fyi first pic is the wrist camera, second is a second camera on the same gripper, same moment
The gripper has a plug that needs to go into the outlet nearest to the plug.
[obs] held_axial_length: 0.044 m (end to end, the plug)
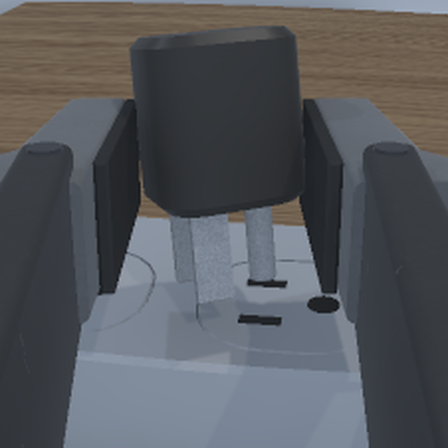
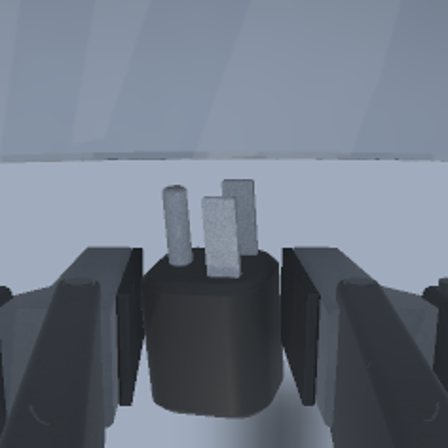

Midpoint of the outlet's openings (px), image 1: [291, 302]
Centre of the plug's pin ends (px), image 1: [232, 284]
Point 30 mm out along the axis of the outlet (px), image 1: [296, 149]
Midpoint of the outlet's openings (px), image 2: [146, 159]
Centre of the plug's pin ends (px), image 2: [202, 187]
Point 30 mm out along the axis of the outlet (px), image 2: [148, 311]
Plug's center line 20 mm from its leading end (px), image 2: [210, 285]
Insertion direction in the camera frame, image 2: [-0.01, -0.99, -0.15]
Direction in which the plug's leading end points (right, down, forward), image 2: [-0.08, -0.93, -0.35]
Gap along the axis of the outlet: 5.6 mm
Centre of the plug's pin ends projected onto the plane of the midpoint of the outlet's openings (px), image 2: [202, 158]
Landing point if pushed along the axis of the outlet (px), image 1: [232, 311]
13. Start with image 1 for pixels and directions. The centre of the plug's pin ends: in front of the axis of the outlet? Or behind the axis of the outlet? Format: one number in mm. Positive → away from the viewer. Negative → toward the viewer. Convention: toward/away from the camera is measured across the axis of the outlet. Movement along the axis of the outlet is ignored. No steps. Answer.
-3.0
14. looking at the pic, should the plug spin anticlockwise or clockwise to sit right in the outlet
clockwise
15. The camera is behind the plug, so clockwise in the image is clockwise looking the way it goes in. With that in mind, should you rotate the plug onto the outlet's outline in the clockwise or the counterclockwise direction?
Rotate it in the clockwise direction.
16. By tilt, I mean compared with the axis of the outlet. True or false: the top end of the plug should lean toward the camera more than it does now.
True
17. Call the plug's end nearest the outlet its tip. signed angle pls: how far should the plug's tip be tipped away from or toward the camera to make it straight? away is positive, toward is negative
+12°
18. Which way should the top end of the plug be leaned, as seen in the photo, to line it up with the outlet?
Right
